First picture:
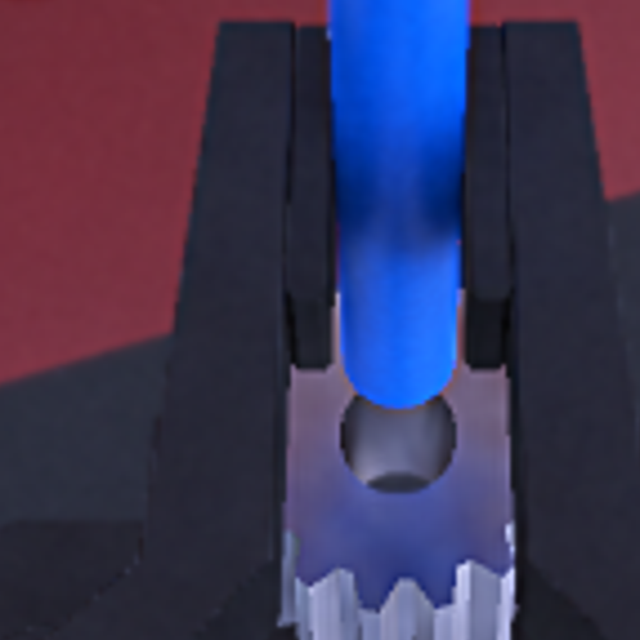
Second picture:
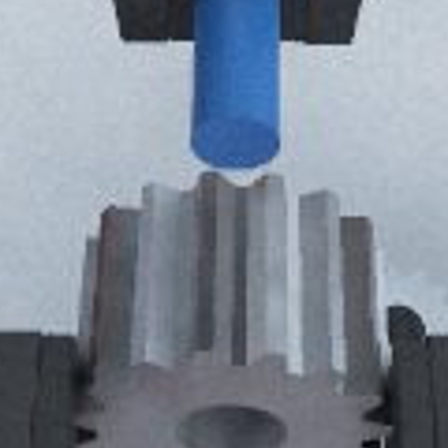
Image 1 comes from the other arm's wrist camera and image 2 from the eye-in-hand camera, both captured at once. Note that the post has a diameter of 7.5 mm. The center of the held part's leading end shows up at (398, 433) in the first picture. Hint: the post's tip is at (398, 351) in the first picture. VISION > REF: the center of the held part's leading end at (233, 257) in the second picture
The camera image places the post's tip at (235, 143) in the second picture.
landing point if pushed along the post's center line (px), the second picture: (235, 142)
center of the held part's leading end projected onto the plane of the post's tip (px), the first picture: (398, 353)
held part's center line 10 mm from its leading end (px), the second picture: (231, 377)
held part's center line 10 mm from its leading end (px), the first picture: (398, 501)
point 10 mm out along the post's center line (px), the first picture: (398, 426)
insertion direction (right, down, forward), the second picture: [0.00, -0.69, 0.72]
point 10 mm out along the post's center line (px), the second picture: (233, 249)
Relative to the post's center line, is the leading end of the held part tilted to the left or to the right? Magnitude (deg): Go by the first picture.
0.0°
